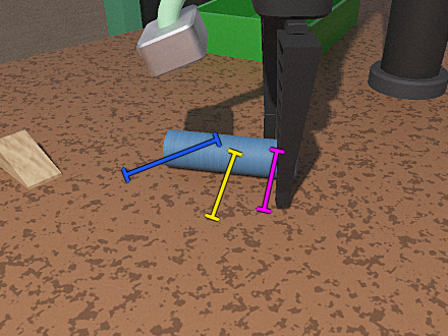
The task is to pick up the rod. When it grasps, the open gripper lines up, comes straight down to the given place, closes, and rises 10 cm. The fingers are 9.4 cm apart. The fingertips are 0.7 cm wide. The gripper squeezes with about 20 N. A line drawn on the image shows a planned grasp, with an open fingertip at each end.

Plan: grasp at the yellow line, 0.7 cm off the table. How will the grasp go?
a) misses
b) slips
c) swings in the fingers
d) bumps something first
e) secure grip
e
